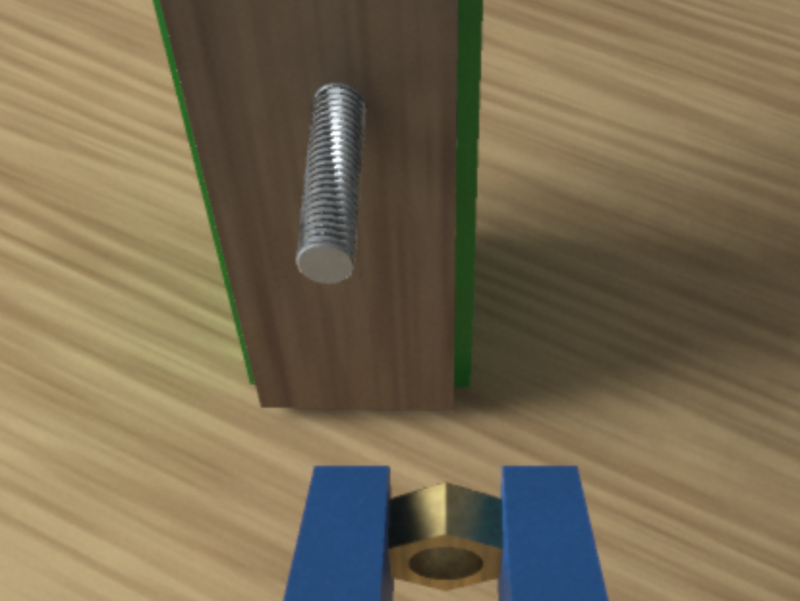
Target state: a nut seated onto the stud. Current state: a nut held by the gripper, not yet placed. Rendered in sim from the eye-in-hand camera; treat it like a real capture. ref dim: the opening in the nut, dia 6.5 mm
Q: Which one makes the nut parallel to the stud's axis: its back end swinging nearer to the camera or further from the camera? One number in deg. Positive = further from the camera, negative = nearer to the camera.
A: -1

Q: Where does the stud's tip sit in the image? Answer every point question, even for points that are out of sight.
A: (325, 265)

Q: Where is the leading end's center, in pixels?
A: (445, 511)

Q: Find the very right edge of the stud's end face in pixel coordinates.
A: (354, 267)

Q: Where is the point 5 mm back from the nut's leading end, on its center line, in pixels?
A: (445, 562)

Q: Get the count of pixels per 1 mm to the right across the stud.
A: 10.1

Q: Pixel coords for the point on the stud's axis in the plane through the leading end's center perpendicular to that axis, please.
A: (303, 507)

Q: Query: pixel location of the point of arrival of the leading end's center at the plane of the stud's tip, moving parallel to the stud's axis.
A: (449, 270)

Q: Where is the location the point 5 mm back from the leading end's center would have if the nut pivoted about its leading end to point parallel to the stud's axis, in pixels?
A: (445, 562)
